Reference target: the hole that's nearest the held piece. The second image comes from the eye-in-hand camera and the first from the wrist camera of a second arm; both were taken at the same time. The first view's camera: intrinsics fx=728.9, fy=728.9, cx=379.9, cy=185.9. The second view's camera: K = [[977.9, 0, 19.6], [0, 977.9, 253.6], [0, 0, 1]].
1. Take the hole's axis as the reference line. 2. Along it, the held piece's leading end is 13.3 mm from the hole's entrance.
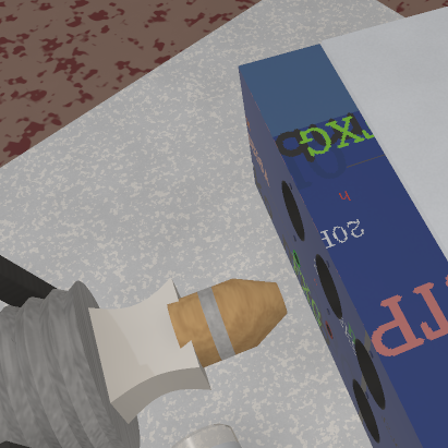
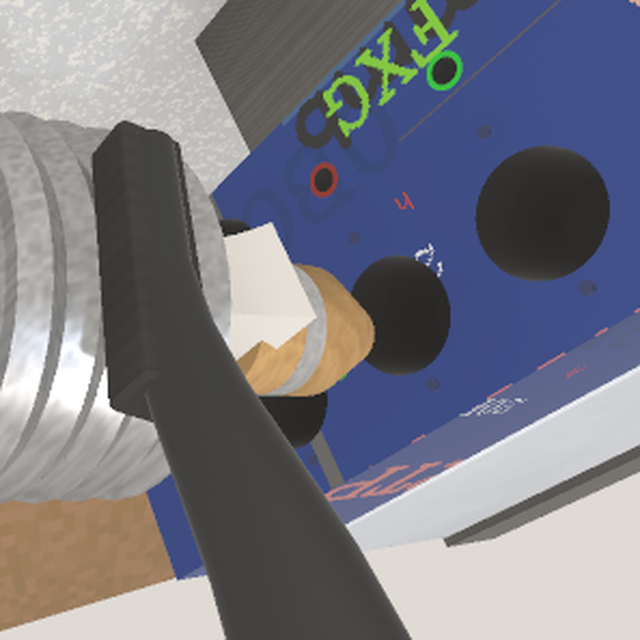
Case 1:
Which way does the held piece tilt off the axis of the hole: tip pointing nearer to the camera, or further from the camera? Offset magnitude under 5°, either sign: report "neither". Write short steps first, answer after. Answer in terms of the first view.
Tip at (281, 297)
50 mm back along its center line: (90, 372)
If it were straight, that would be at (88, 370)
The difference has a component of 1.5 px further from the camera
At about 0.62 px/mm, that's 1.5 / 0.62 = 2.4 mm
Its tail end leans asin(2.4 / 50) = 3° that way, so its tip points nearer to the camera
=> neither

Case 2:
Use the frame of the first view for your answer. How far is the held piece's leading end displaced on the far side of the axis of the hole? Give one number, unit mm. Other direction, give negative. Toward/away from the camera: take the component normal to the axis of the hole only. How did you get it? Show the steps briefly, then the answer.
The first view: tip at (281, 297), hole at (328, 286)
The second view: tip at (350, 334), hole at (396, 315)
Let g be the gap along the axis, d the offset away from the first view's camera, and s the offset downward in the first view
s ≈ -1.6 mm
In the first view it looks 12.6 mm out along the axis: 0.98 g + 0.18 d = 12.6
In the second view it looks 3.0 mm across the axis (down is positive): -1.0 d + 0.1 s = 3.0
Solving: g = 13.4 mm, d = -3.2 mm
=> -3.2

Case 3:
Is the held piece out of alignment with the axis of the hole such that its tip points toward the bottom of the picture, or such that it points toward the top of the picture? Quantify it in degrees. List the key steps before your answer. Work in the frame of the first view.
Tip at (281, 297)
50 mm back along its center line: (90, 372)
If it were straight, that would be at (88, 370)
The difference has a component of 2.5 px toward the bottom of the picture
At about 4.1 px/mm, that's 2.5 / 4.1 = 0.6 mm
Its tail end leans asin(0.6 / 50) = 1° that way, so its tip points toward the top of the picture
=> 1° up
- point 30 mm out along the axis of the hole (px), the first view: (222, 326)
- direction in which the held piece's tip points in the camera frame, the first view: [0.91, -0.33, 0.24]
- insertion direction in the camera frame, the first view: [0.91, -0.31, 0.29]
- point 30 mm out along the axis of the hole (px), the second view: (261, 311)
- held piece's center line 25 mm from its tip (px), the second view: (225, 324)
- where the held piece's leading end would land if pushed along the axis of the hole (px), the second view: (406, 334)
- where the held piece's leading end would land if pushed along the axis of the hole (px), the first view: (328, 280)
